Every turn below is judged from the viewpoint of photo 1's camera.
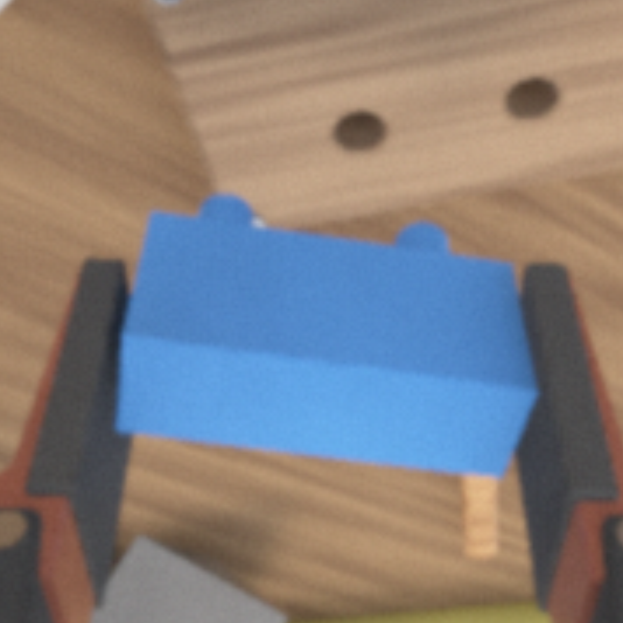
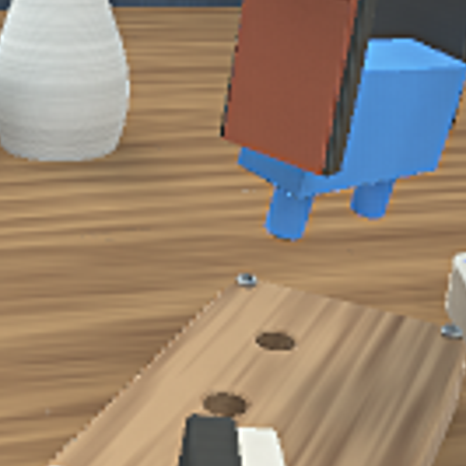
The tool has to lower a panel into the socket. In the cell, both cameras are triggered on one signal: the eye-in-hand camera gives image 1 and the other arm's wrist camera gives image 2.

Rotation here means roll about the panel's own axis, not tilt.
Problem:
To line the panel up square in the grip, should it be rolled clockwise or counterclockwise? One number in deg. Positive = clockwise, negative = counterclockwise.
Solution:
-10
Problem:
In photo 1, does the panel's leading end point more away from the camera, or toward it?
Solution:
Away
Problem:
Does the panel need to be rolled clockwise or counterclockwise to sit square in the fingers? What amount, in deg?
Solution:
Counterclockwise, 10 degrees
